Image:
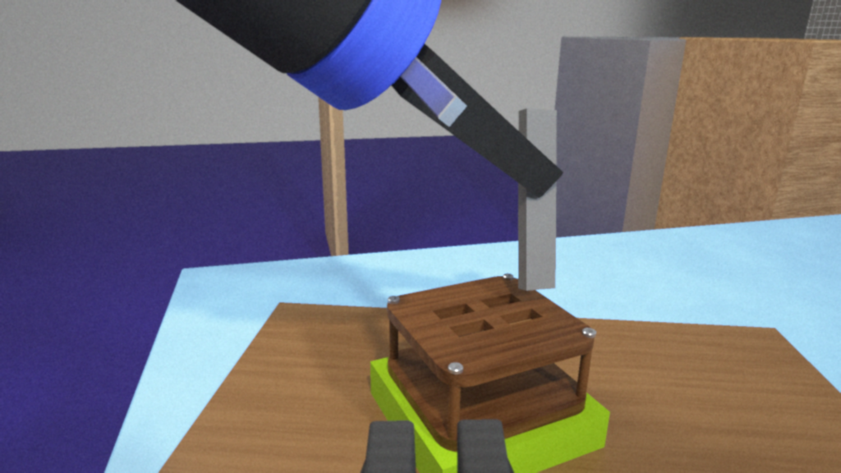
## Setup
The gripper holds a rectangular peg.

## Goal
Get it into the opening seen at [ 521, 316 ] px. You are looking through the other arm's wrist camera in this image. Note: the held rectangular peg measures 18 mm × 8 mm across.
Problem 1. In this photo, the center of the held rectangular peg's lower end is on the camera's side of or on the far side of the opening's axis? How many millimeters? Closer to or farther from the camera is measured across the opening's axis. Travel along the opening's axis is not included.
15.2 mm to the far side
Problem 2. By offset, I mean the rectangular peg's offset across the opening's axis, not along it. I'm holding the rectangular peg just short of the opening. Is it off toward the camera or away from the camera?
It's off away from the camera.
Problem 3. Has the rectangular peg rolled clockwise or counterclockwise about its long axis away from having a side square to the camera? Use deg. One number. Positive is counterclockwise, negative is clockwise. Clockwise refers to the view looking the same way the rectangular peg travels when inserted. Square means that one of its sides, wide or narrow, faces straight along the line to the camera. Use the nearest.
33
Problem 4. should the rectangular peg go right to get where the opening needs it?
no
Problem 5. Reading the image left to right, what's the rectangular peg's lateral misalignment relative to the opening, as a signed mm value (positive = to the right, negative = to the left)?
+6.8 mm
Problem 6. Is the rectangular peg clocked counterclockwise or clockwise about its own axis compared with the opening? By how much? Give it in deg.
4° clockwise
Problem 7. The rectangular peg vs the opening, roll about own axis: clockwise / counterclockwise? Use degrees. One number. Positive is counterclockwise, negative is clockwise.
-4
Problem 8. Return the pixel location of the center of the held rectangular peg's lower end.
(536, 288)
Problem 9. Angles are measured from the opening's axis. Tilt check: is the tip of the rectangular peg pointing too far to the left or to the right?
right
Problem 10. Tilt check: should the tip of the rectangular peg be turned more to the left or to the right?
left
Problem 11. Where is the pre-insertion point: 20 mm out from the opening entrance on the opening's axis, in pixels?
(524, 280)
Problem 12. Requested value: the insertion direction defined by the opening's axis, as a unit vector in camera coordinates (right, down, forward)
[-0.01, 0.94, 0.35]
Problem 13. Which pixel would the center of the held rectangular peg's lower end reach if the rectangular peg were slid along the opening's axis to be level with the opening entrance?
(535, 304)
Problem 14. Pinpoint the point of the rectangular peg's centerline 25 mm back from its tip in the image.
(537, 241)
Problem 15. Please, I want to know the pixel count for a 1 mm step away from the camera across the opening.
0.9
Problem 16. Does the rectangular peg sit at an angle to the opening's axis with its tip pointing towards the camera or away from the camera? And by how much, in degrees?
17° towards
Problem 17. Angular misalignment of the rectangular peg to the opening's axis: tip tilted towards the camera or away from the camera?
towards
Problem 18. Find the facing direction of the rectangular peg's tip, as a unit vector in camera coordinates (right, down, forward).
[0.01, 1.00, 0.05]
